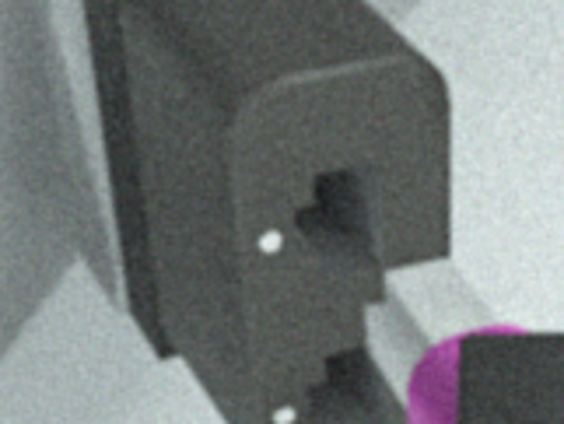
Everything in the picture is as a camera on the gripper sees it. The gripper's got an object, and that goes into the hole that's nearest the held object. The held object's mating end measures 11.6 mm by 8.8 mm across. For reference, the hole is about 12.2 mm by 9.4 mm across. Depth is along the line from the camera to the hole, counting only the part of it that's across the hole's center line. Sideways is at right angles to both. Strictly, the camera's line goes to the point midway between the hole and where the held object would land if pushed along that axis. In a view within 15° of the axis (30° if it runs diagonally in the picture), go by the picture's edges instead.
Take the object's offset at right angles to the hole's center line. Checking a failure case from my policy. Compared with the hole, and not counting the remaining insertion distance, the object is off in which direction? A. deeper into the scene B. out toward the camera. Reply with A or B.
A

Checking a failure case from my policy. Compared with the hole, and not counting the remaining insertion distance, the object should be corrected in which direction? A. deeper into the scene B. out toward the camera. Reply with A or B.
B

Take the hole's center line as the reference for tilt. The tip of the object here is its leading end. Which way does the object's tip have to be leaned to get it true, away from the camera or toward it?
Toward

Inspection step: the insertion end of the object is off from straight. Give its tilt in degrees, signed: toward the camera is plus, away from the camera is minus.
-6°

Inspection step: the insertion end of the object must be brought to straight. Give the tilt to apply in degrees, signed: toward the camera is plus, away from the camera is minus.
6°
